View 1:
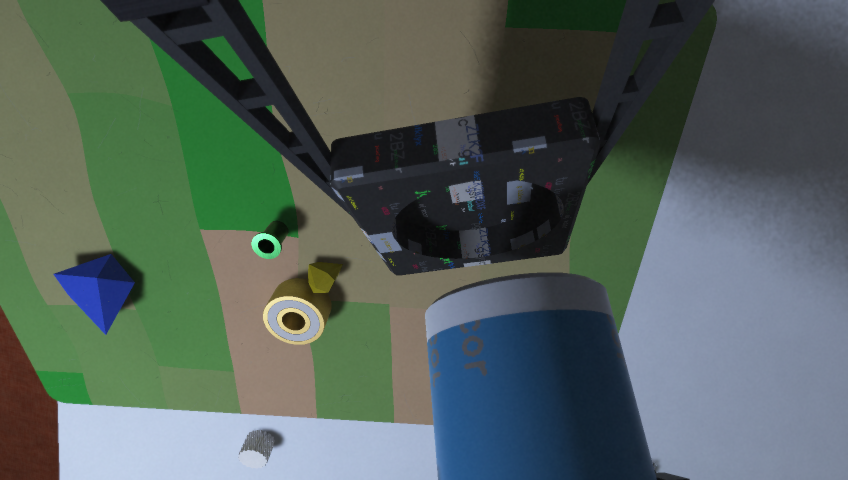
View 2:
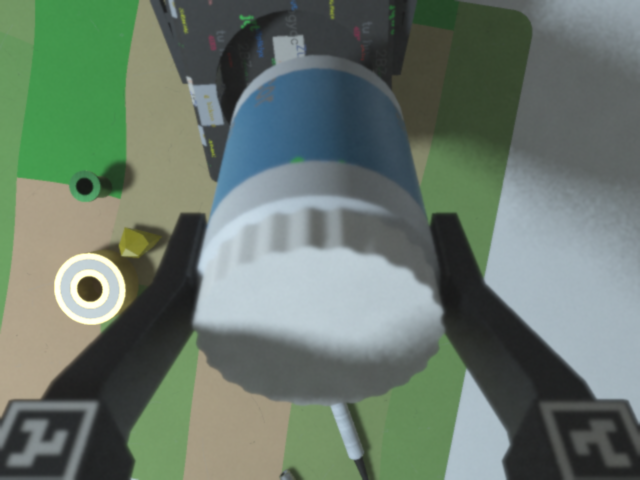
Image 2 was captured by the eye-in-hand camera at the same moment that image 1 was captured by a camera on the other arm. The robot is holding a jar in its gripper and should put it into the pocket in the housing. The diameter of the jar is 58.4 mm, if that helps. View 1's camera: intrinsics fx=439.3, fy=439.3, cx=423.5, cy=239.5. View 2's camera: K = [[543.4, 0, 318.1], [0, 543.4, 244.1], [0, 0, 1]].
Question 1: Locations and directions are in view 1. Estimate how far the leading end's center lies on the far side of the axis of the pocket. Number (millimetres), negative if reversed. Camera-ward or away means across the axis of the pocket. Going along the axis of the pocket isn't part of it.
2.9

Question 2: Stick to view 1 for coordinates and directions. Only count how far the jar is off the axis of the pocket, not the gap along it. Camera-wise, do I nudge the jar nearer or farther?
nearer

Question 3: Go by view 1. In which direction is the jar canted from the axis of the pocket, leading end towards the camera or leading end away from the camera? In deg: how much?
0°

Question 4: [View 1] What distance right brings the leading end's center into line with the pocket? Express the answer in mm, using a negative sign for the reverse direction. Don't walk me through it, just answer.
-8.2

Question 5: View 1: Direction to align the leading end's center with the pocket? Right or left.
left
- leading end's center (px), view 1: (512, 302)
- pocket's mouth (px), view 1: (476, 226)
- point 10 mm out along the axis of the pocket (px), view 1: (480, 251)
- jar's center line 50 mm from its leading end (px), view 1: (541, 472)
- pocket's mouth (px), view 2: (295, 91)
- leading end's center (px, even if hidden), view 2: (318, 136)
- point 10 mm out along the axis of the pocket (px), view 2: (294, 104)
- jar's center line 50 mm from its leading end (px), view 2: (318, 231)
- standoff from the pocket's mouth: 28.2 mm
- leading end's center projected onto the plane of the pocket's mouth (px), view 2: (318, 97)
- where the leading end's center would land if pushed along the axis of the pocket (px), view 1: (500, 225)
